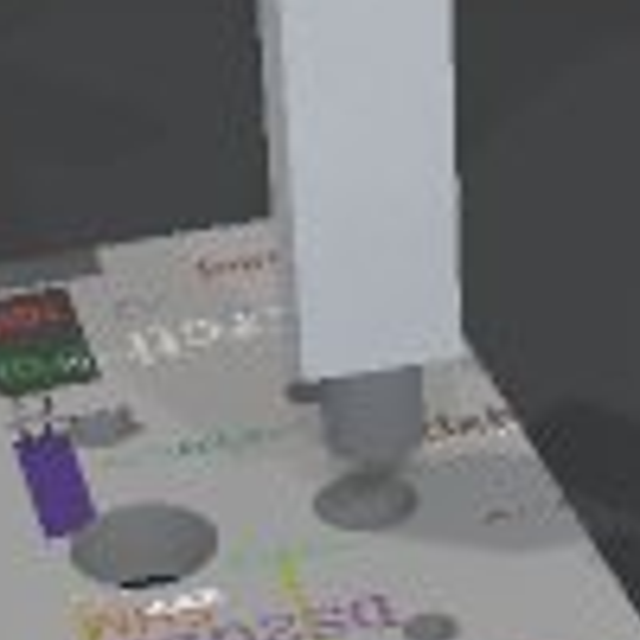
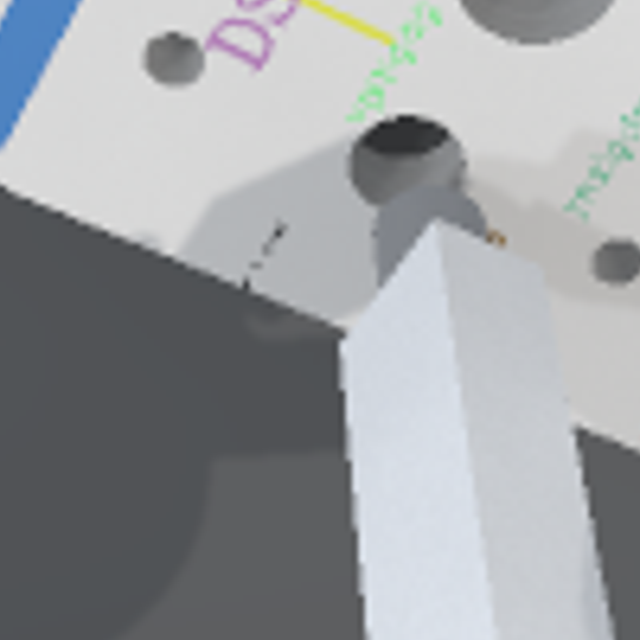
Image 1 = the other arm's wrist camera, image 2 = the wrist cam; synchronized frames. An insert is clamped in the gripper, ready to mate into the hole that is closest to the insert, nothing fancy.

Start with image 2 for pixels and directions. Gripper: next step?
Tilt the insert's tail end 2 degrees closer to the camera, pivoting on its tip. Move the insert 1.3 mm left and 3.0 mm closer to the camera. Then push it straight in.
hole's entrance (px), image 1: (365, 502)
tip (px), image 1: (374, 440)
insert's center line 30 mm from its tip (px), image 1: (359, 124)
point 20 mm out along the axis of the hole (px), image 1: (355, 304)
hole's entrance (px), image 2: (407, 166)
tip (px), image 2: (429, 229)
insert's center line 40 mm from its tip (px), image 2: (481, 597)
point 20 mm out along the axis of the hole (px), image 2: (420, 322)
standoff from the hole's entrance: 4.5 mm
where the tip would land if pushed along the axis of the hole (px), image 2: (426, 195)
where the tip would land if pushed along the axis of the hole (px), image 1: (376, 483)
